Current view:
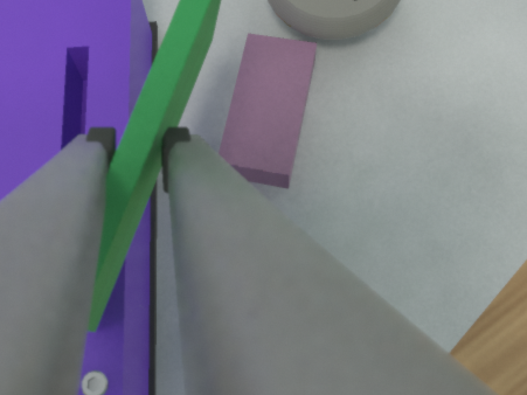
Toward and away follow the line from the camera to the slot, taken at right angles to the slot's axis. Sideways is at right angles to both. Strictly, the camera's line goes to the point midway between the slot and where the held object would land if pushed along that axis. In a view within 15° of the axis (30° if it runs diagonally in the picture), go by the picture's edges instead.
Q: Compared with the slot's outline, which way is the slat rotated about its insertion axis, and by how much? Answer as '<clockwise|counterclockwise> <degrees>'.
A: clockwise 22
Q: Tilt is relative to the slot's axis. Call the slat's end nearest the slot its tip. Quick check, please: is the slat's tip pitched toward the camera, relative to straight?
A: No
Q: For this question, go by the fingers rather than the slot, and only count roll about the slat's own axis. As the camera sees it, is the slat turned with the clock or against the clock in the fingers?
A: with
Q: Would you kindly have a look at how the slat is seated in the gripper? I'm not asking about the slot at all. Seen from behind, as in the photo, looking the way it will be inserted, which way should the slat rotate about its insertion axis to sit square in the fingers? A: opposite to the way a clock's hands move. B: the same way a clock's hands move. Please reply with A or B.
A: A
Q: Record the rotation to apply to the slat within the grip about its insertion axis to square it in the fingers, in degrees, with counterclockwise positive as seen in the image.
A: +22°
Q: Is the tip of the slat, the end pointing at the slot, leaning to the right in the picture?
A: No
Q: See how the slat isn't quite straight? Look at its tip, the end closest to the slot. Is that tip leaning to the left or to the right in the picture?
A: Left
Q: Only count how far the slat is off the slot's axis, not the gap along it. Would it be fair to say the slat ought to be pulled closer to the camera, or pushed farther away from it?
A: pushed
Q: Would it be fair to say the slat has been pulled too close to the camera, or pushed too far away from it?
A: pulled
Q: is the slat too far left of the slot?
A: no
